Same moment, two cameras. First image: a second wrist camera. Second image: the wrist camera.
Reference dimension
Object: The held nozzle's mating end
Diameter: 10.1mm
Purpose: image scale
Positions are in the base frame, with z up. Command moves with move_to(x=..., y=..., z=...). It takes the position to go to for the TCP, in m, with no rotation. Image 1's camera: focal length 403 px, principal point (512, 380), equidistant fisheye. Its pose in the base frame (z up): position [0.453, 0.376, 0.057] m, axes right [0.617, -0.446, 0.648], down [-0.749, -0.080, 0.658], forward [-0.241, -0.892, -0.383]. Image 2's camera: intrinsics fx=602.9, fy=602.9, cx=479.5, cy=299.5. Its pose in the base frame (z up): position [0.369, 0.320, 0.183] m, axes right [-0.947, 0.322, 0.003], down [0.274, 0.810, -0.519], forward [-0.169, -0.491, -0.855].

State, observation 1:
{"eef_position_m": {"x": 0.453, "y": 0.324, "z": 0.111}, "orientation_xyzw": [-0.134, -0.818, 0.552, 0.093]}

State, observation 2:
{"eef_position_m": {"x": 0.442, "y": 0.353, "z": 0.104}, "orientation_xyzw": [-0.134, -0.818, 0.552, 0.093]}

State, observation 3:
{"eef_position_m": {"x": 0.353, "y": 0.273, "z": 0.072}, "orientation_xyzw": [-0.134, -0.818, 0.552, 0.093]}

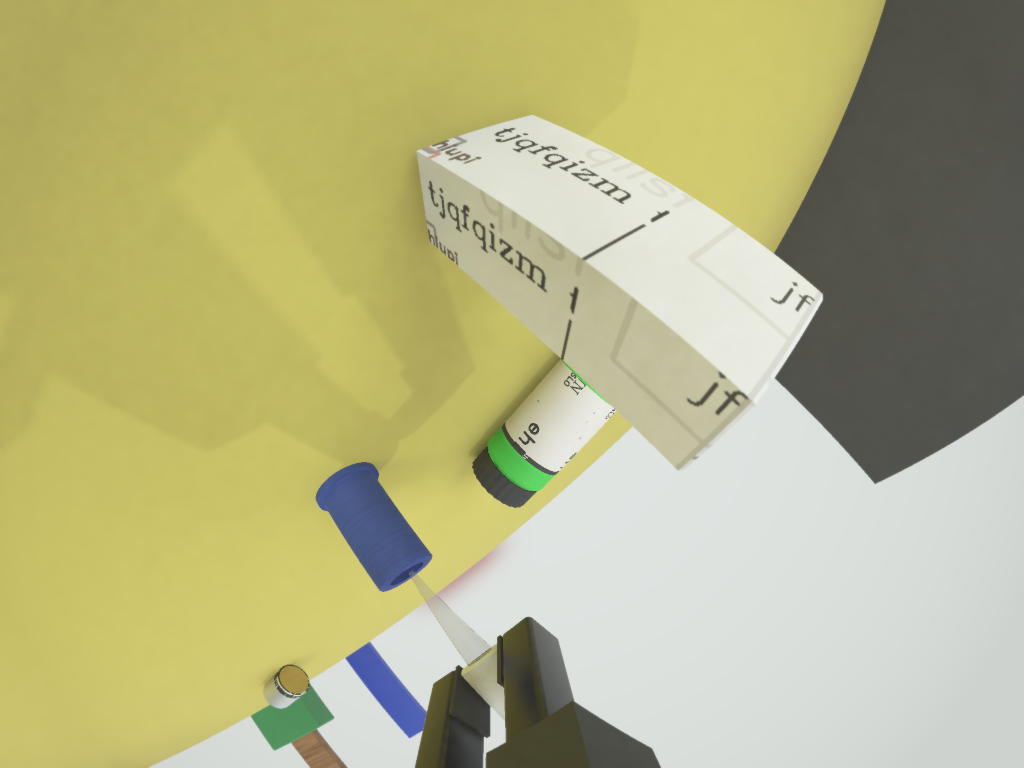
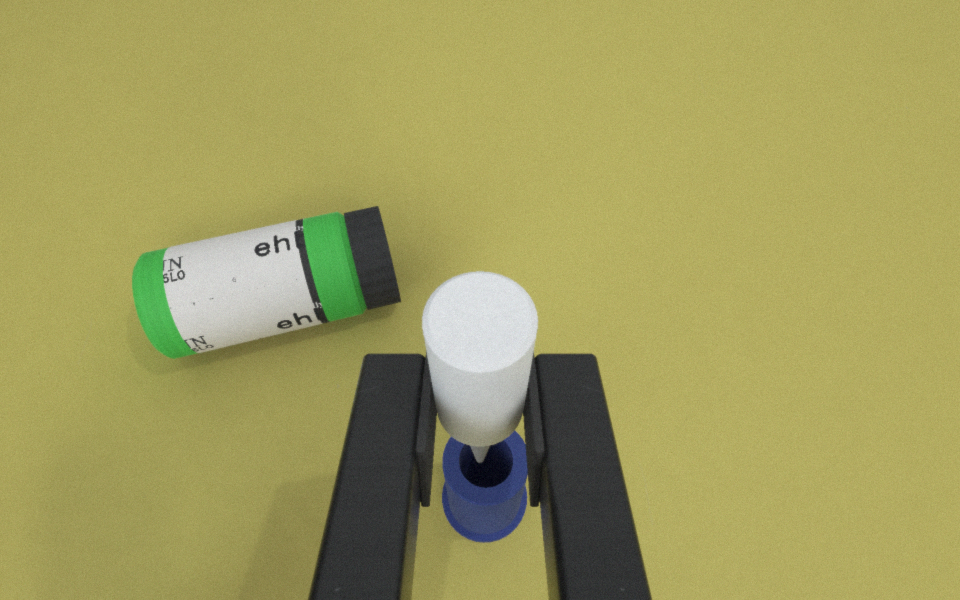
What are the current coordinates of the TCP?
{"x": 0.353, "y": 0.273, "z": 0.072}
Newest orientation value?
[-0.134, -0.818, 0.552, 0.093]
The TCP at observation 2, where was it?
{"x": 0.442, "y": 0.353, "z": 0.104}
